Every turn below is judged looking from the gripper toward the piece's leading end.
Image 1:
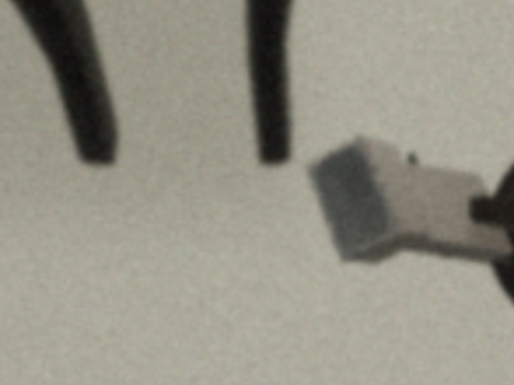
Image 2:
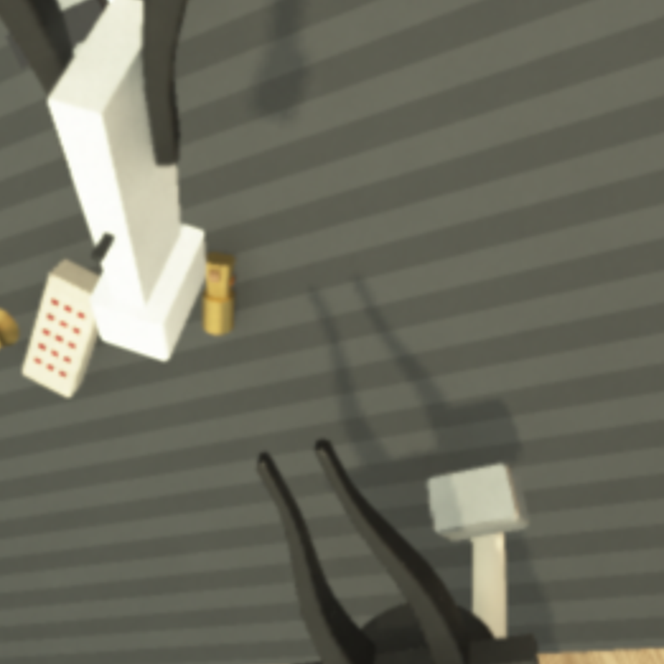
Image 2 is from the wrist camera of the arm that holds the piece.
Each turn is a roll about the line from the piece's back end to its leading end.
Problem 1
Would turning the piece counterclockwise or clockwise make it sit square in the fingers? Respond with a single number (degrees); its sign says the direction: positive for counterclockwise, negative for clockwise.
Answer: 19.7
